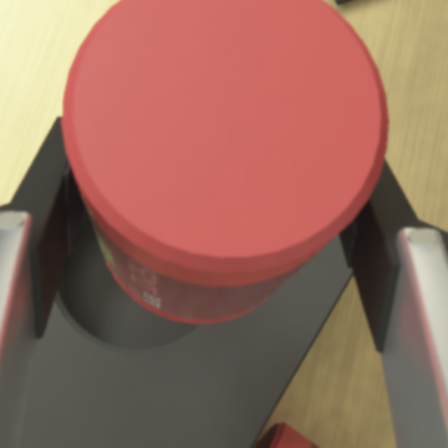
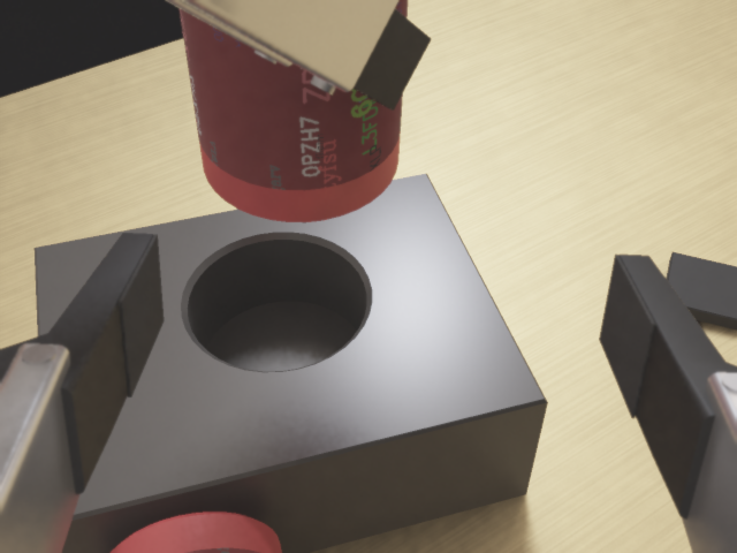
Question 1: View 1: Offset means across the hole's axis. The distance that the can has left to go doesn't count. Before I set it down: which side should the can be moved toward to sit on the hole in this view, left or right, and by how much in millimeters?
Left, 19.8 millimeters
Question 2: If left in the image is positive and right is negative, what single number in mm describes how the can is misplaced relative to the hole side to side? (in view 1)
-19.8 mm
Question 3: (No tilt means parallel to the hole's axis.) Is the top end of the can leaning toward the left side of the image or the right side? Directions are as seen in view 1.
Right side
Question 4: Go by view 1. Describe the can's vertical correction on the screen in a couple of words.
Move it up
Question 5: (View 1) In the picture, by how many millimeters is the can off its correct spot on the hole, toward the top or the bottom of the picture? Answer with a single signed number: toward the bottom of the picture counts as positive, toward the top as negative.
+2.3 mm
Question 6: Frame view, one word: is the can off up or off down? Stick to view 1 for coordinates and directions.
down
